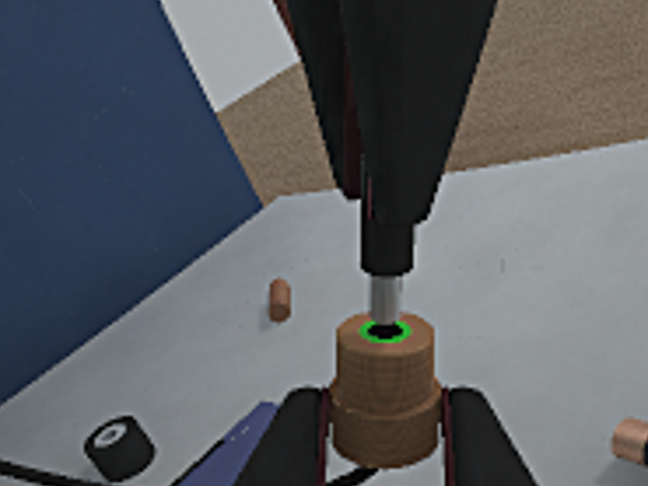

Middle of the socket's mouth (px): (385, 331)
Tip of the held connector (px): (385, 319)
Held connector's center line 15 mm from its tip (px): (387, 244)
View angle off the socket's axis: 62°
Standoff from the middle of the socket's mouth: 2.4 mm
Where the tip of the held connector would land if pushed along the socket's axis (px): (385, 331)
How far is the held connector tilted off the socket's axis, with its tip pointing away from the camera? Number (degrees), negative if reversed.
4
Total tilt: 4°
